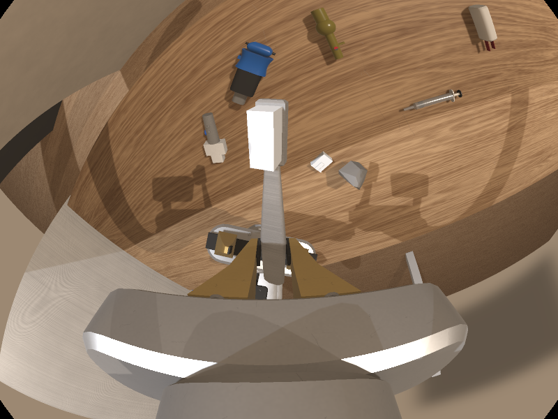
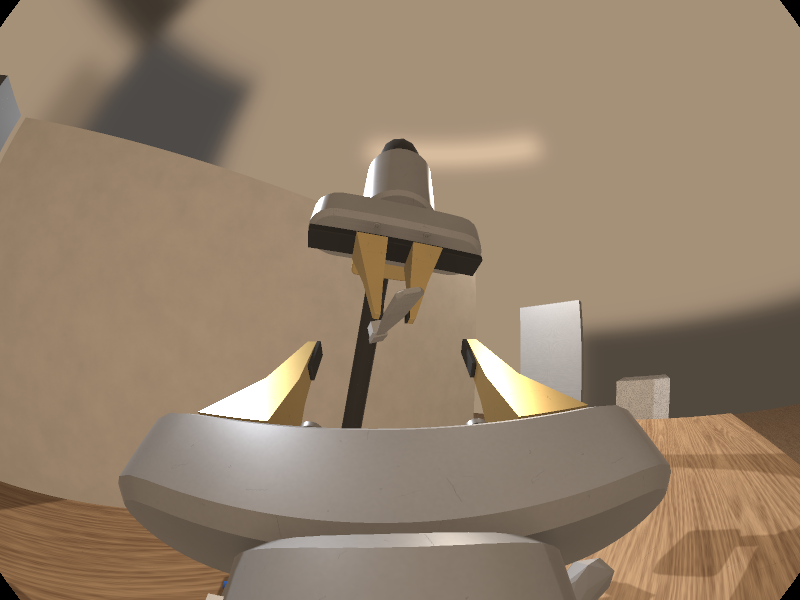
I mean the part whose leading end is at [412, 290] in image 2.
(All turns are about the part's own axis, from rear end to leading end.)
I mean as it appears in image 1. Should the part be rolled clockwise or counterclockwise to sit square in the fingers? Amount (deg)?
20 degrees counterclockwise

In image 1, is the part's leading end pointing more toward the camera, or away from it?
away

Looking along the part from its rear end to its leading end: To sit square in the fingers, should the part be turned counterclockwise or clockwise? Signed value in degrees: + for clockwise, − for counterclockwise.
-20

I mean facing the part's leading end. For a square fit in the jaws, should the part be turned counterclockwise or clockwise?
clockwise

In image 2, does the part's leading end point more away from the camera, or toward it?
toward
